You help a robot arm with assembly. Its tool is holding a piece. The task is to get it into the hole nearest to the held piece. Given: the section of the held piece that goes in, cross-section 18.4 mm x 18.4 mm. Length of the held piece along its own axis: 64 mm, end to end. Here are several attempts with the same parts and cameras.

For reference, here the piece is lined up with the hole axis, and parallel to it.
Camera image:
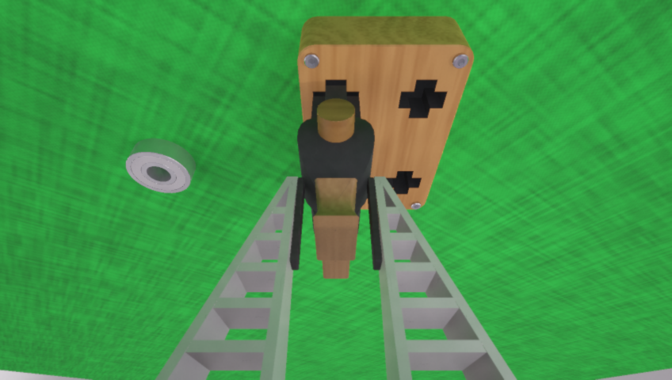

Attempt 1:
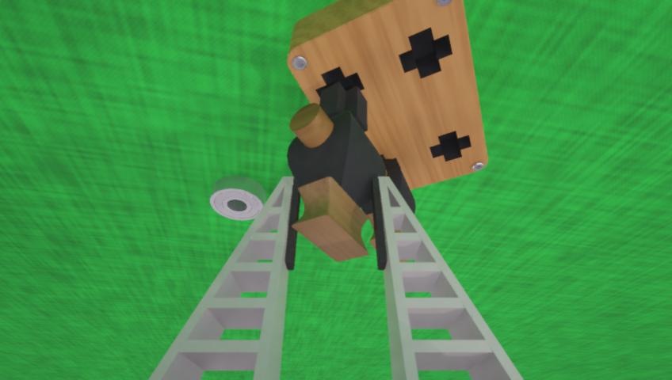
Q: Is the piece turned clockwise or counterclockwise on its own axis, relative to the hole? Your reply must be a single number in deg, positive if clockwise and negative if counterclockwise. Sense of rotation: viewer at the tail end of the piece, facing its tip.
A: -6.5
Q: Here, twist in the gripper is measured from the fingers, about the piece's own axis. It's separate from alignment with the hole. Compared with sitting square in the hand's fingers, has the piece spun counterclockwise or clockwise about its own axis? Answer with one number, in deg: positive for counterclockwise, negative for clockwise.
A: 31.6
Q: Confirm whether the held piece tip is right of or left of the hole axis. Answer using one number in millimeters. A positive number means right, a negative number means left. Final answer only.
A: 0.9
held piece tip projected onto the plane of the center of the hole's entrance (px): (342, 92)

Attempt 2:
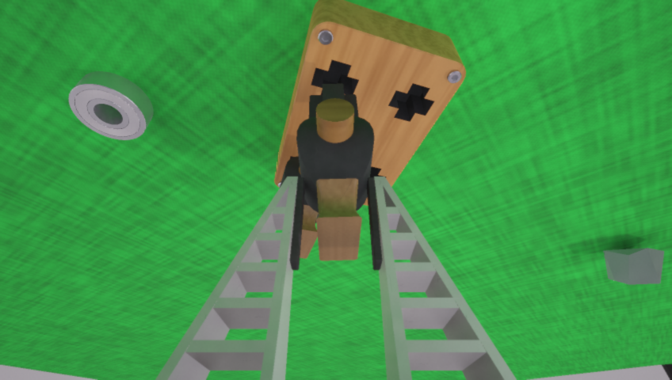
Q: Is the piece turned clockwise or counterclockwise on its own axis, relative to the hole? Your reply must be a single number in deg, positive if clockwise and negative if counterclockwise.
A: -17.2
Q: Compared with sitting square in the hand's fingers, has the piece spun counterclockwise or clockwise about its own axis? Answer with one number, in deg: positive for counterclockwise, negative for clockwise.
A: 0.0
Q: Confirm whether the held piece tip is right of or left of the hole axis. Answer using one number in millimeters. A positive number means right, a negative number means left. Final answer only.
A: -0.8
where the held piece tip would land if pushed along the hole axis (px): (333, 87)

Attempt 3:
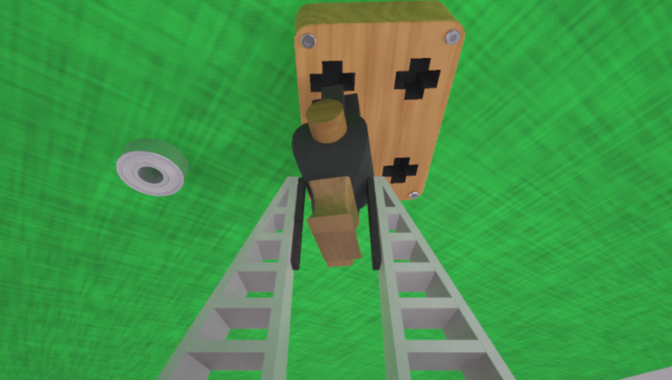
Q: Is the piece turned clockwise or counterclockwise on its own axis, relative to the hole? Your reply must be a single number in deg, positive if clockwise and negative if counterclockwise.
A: -10.5
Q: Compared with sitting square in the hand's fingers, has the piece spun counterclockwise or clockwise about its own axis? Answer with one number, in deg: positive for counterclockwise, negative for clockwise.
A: 10.5
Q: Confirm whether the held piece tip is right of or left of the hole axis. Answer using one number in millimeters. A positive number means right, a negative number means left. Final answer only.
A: 0.5
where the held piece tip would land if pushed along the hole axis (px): (334, 92)

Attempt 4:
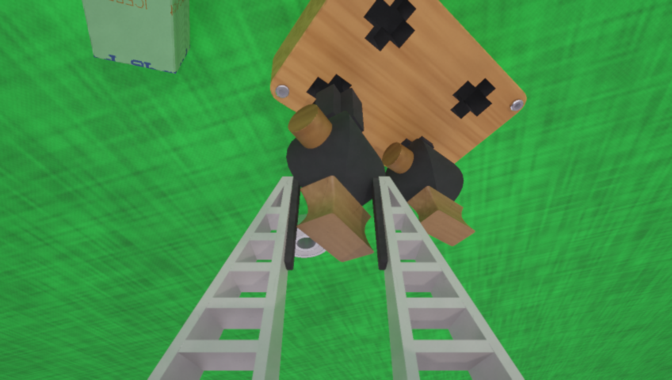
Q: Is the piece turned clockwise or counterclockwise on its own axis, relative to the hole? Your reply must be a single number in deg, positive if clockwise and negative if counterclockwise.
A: 19.7
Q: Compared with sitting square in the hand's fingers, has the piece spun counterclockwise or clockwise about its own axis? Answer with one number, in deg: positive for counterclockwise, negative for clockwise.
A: 31.5
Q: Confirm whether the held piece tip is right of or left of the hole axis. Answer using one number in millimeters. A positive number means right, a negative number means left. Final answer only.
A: 2.3
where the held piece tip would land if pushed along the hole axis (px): (335, 97)

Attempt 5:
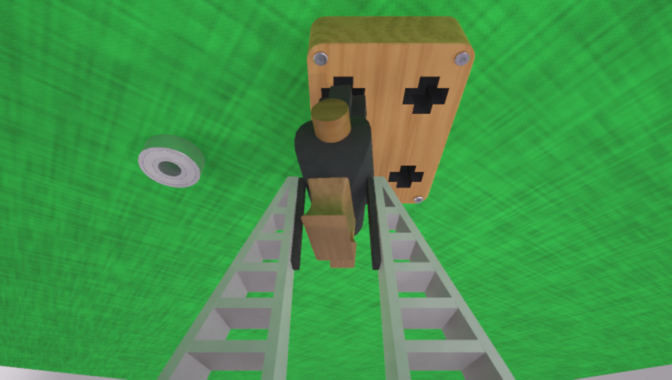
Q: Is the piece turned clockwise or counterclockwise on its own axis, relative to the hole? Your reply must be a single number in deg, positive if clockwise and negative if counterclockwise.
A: -7.6
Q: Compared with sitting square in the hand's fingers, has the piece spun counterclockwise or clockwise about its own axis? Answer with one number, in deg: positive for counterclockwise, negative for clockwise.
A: 7.6
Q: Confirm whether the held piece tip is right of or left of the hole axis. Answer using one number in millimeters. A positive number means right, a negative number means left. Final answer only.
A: 0.1
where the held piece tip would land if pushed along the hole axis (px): (343, 90)

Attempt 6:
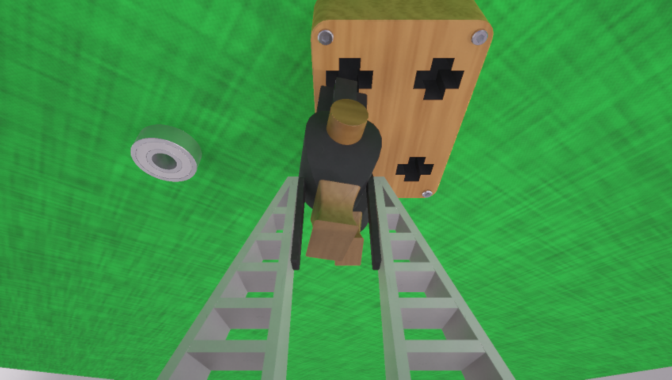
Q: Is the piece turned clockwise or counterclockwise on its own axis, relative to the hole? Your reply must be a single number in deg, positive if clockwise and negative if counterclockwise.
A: 10.5
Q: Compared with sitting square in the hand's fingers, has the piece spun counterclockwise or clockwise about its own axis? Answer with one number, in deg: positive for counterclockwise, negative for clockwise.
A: -10.3
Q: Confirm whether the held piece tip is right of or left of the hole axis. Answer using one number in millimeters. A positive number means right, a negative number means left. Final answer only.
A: -3.0
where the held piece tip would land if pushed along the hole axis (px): (342, 88)

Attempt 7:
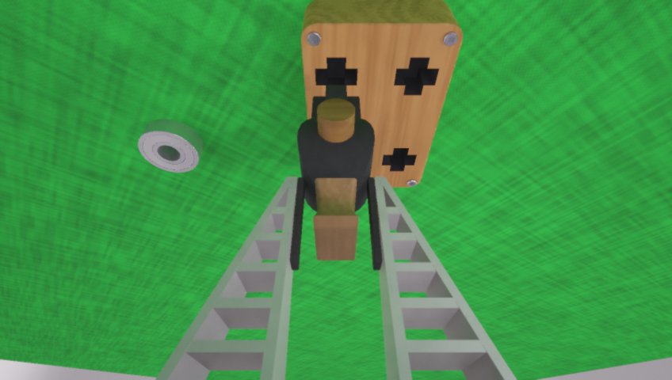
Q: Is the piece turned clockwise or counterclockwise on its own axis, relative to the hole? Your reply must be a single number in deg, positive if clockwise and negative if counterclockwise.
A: 0.0
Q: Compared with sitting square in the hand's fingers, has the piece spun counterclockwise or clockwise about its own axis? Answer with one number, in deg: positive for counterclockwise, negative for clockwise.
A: 0.0
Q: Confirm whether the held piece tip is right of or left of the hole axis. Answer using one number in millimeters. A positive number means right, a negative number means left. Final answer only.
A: -0.1
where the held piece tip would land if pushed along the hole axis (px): (336, 76)
